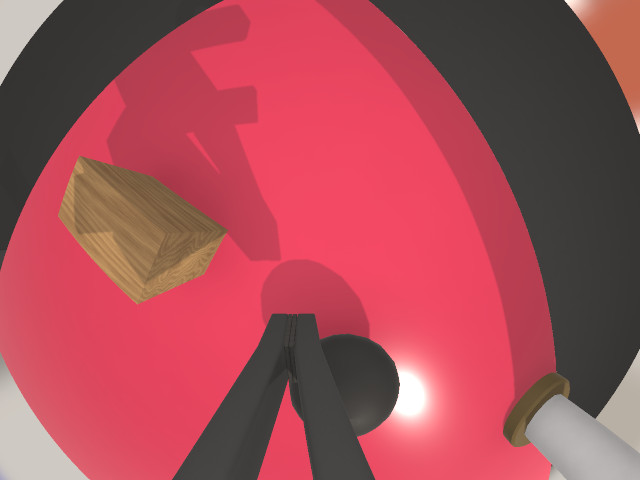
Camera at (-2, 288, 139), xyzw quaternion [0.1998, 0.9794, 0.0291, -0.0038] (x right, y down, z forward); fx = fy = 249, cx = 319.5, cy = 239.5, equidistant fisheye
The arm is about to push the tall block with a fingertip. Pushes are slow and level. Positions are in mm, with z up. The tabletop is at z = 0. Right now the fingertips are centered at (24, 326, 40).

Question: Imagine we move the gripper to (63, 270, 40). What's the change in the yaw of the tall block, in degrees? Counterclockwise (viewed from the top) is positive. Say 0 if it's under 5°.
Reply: 0
